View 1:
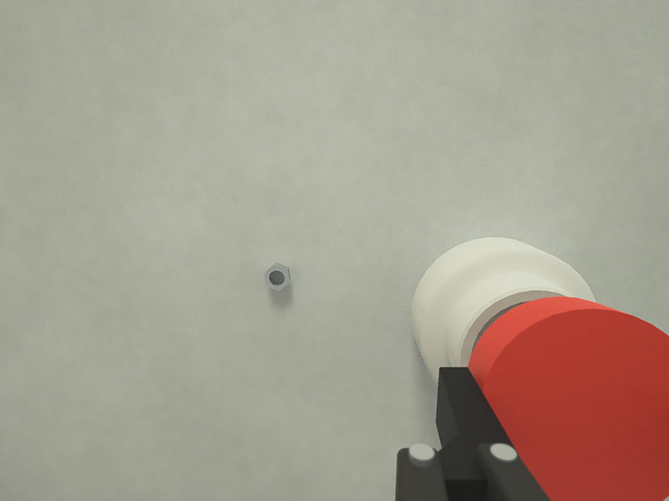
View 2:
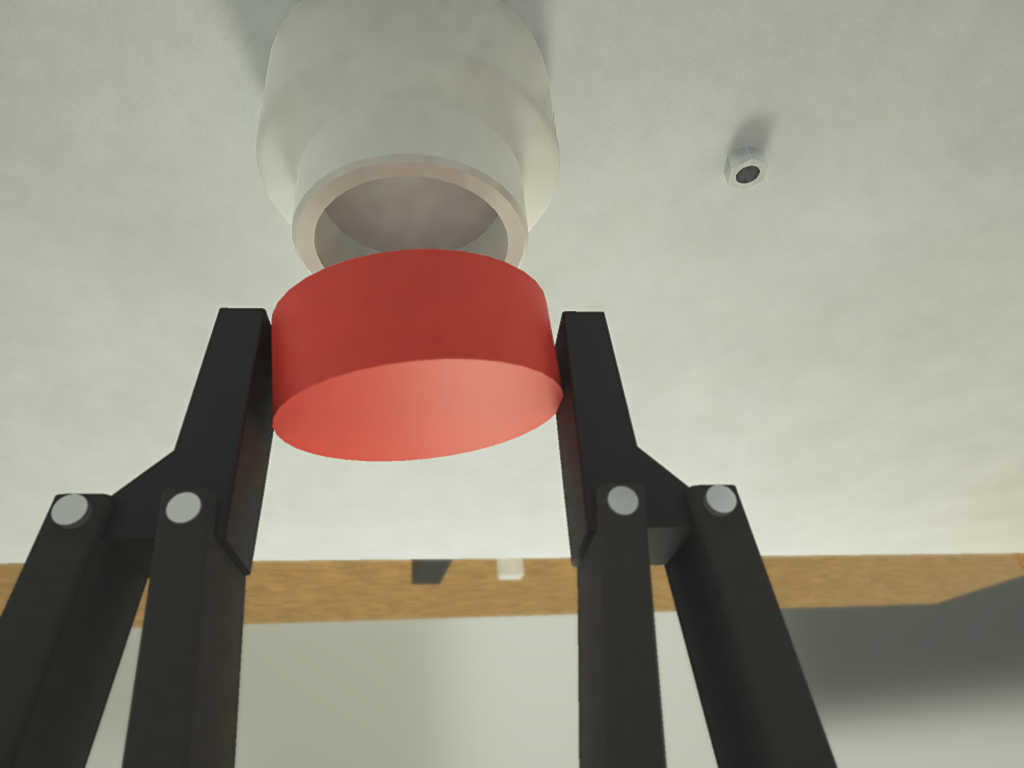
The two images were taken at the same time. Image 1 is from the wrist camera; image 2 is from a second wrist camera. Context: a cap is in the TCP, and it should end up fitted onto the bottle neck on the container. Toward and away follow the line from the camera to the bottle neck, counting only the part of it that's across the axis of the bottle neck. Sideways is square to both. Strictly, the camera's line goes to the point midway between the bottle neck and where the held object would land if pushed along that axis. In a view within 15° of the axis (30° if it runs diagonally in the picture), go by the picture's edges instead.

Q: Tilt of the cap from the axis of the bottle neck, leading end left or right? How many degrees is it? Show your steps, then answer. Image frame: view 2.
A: Leading end at (413, 323)
10 mm back along its center line: (418, 371)
If it were straight, that would be at (413, 368)
The difference has a component of 4.4 px right
At about 5.45 px/mm, that's 4.4 / 5.45 = 0.8 mm
Its rear end leans asin(0.8 / 10) = 5° that way, so its leading end points left
=> 5° left
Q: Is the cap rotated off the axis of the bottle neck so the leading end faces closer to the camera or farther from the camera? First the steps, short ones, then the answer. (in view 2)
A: If it were straight, the cap would be seen about 55° from end-on
It's seen about 63° from end-on
Its rear end leans 63 - 55 = 8° farther from the camera, so its leading end points closer to the camera
=> closer
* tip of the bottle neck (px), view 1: (532, 359)
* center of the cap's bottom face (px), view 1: (559, 387)
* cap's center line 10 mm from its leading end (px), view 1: (574, 400)
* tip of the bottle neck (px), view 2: (413, 248)
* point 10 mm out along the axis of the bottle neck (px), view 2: (413, 287)
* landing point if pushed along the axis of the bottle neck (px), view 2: (413, 248)
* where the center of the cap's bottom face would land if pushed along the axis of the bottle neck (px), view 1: (532, 359)
